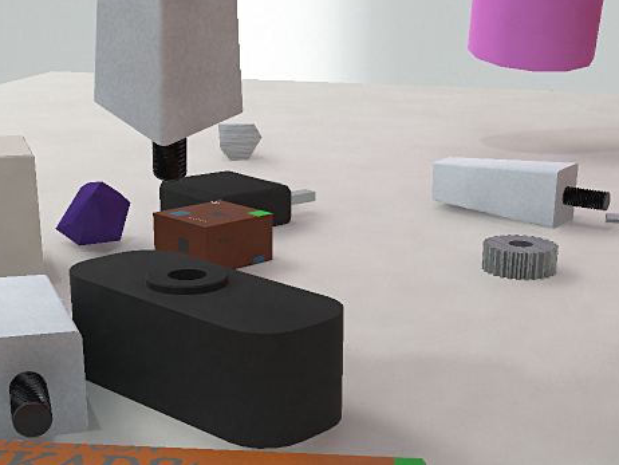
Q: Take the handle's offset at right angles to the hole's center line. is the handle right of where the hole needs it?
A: no
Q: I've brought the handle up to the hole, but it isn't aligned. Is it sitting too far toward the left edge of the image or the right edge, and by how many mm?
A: The left edge, 3 mm
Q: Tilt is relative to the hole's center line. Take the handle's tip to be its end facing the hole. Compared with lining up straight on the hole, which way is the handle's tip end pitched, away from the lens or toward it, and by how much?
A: Away from the lens, 24°
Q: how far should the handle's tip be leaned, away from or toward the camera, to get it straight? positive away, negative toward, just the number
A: -24°
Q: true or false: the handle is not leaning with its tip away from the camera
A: false
